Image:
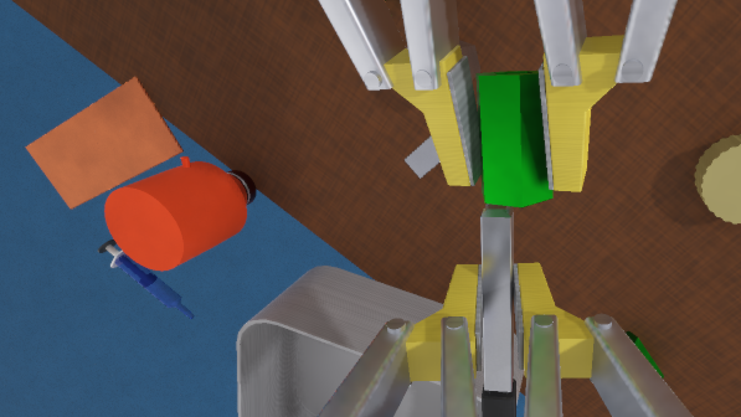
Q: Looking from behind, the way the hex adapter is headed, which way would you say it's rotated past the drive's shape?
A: Counterclockwise.
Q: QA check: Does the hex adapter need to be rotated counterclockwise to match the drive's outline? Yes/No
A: No
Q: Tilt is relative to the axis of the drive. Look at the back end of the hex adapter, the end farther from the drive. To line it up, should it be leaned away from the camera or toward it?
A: Away
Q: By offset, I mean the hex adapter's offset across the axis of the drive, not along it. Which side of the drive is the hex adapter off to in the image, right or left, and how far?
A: Right, 6 mm
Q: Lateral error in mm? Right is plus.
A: 6 mm
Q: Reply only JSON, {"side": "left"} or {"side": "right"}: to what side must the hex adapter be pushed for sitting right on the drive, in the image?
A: {"side": "left"}
